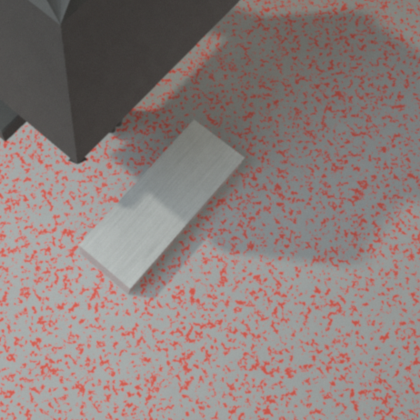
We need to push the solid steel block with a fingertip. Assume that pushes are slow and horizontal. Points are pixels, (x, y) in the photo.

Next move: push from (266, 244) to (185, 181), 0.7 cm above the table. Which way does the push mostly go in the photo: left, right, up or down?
left

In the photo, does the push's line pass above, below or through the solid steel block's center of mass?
Above it

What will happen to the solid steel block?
It slides, and turns counterclockwise by about 25° (seen from above).
